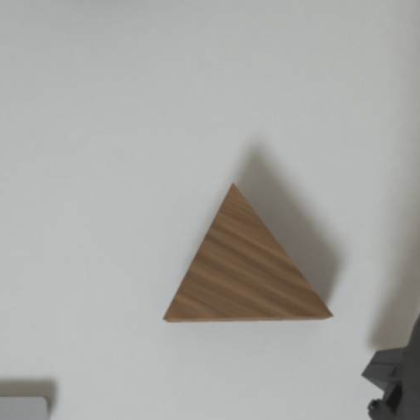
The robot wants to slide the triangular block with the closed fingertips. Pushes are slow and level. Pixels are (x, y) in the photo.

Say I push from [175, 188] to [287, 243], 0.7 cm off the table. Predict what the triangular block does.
It slides, and turns clockwise by about 55° (seen from above).
